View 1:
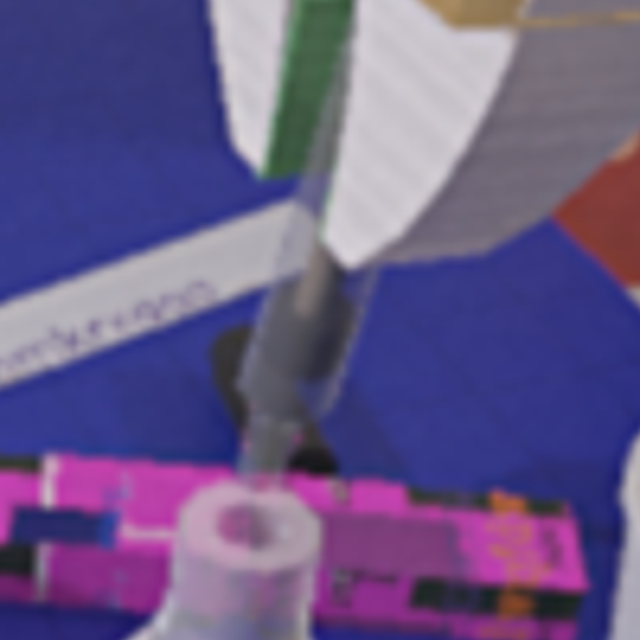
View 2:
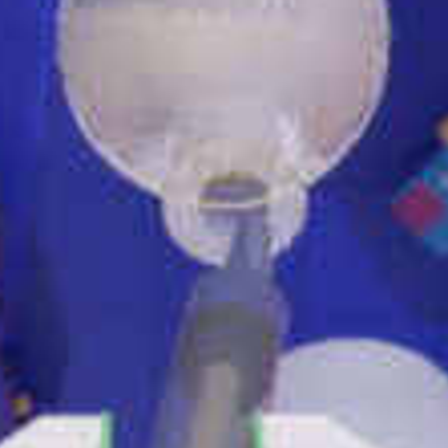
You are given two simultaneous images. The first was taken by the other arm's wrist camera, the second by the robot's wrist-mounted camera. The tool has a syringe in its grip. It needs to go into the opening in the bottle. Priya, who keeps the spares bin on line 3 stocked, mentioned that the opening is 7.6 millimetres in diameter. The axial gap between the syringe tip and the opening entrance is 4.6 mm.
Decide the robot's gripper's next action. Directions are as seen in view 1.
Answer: Tilt the syringe's tail end 7 degrees left and 6 degrees away from the camera, pivoting on its tip. Move the syringe 2.0 mm towards the camera. Then slide it straight in.
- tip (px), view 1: (257, 478)
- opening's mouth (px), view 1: (250, 525)
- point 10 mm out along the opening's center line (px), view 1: (262, 448)
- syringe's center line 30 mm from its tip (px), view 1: (330, 255)
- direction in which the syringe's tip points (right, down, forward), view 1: [-0.15, 0.68, 0.72]
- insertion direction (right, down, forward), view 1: [-0.05, 0.78, 0.62]
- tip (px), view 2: (253, 236)
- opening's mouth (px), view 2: (234, 204)
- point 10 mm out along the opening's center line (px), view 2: (238, 254)
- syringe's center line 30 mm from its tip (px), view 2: (212, 424)
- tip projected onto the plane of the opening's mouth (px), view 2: (251, 213)
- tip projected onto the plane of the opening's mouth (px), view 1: (251, 514)
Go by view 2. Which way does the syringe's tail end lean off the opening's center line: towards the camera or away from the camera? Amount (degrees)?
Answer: away, 2 degrees
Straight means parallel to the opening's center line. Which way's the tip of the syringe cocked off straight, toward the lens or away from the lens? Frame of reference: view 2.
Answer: Toward
